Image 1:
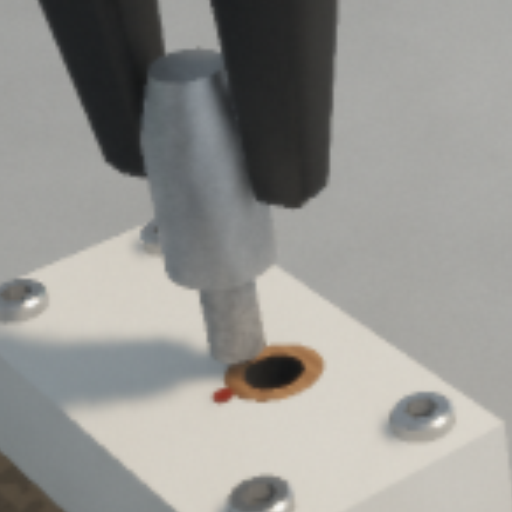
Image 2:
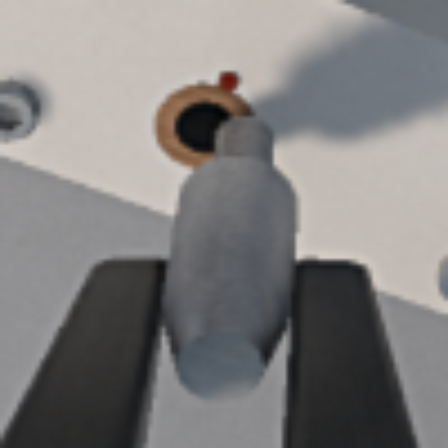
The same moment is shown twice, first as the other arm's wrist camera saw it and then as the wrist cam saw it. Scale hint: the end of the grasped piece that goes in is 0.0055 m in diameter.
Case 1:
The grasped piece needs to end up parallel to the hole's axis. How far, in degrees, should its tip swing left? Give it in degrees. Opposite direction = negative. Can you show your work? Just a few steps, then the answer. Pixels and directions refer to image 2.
Tip at x=246, y=135
30 mm back along its center line: x=221, y=349
If it were straight, that would be at x=221, y=349
The difference has a component of 0.0 px right
At about 12.42 px/mm, that's 0.0 / 12.42 = 0.0 mm
Its back end leans asin(0.0 / 30) = 0° that way
=> 0
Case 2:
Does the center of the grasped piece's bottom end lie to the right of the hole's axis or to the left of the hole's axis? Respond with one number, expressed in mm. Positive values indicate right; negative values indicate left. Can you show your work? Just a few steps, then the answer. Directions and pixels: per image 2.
Tip at x=246, y=135, hole at x=205, y=127
Gap along the axis ≈ 1.3 mm
Pushed straight in, it lands at x=247, y=127
Its miss has a component of 40.7 px right
Scale that way ≈ 10.53 px/mm
Offset = 40.7 / 10.53 = 3.9 mm
=> 3.9
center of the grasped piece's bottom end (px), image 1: x=239, y=354
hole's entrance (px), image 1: x=274, y=372
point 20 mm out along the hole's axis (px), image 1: x=243, y=197
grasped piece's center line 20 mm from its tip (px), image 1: x=207, y=179
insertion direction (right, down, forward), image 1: [0.04, 0.89, 0.46]
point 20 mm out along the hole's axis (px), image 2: x=186, y=261
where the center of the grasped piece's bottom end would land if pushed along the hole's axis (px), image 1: x=241, y=365
